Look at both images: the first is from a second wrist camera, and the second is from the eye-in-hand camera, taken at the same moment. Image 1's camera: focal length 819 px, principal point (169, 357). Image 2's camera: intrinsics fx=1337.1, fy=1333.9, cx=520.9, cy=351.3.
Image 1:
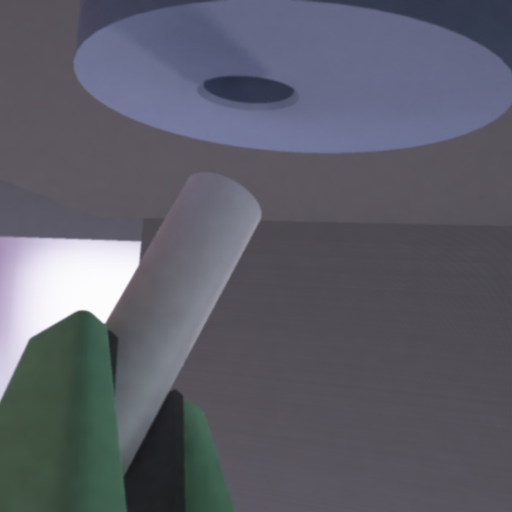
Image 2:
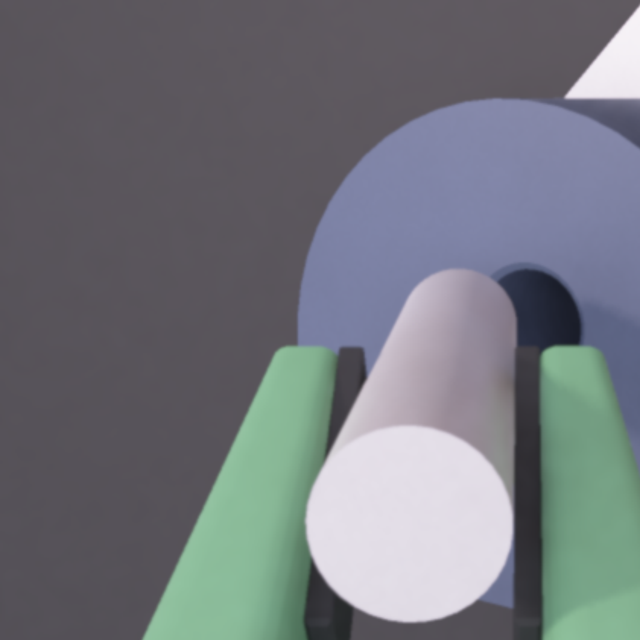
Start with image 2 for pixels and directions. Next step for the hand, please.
Tilt the held peg's back end 10 degrees toward the top of the picture and 28 degrees to the far side, pivoting on its tip. Move the held peg 2.7 mm toward the bottom of the picture and 1.3 mm to the far side. Then guide it straight in.
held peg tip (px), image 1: (223, 200)
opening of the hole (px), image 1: (247, 94)
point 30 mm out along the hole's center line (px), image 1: (230, 262)
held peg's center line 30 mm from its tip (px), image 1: (146, 338)
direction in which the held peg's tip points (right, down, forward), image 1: [0.45, -0.83, 0.33]
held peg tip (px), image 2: (459, 325)
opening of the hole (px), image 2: (527, 326)
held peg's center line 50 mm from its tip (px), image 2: (434, 425)
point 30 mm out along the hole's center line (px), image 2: (408, 362)
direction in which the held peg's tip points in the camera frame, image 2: [0.00, -0.20, 0.98]
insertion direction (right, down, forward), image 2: [0.49, -0.17, 0.86]
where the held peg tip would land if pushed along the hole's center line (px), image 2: (529, 305)
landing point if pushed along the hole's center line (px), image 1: (234, 96)
